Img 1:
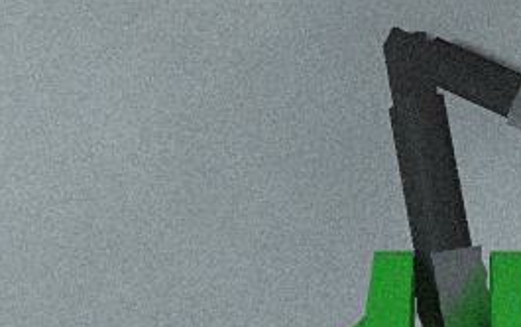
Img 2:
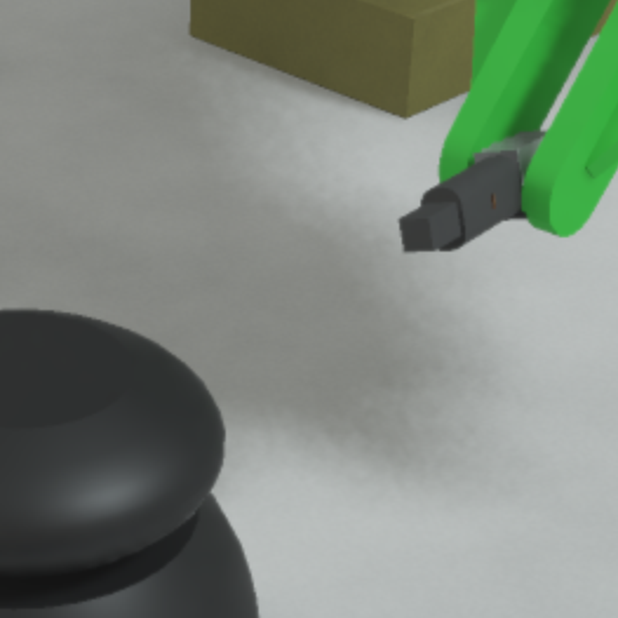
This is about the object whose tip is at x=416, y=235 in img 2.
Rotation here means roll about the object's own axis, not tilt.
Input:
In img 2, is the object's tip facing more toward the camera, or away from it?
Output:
Toward

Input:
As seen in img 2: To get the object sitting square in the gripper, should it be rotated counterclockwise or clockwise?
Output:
Clockwise
